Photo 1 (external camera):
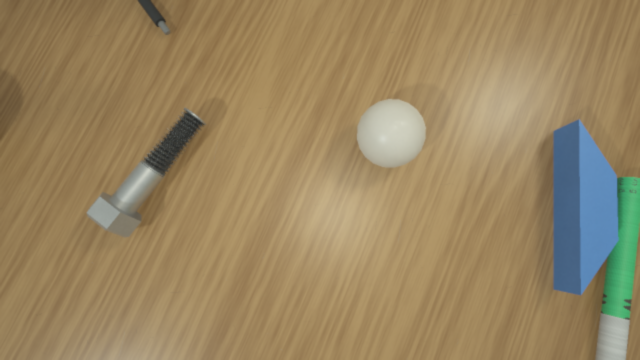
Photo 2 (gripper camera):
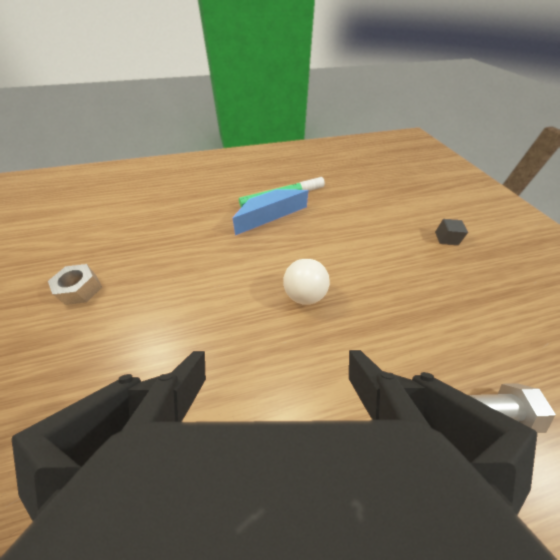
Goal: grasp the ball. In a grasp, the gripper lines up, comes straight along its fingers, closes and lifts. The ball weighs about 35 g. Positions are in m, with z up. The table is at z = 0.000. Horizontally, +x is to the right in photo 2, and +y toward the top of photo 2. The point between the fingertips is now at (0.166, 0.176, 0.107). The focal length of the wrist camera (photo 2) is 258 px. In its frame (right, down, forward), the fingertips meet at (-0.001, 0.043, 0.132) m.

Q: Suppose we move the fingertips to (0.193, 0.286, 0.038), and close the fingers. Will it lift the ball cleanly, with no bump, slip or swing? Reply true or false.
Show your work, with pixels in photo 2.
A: Open fingertips: (268, 281) and (342, 280)
Their height above the table: 0.038 m
Way in: clear.
The fingers overlap it by 0.007 m from their tips.
They meet a corner or a slope.
That's too steep for friction to hold.
Answer: false

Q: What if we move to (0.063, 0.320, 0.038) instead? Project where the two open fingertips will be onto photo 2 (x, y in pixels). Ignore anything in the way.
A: (146, 256) and (215, 255)

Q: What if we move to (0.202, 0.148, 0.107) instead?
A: (275, 429) and (440, 428)

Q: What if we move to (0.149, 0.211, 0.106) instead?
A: (187, 307) and (309, 307)

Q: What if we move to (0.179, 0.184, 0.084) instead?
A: (238, 367) and (360, 366)
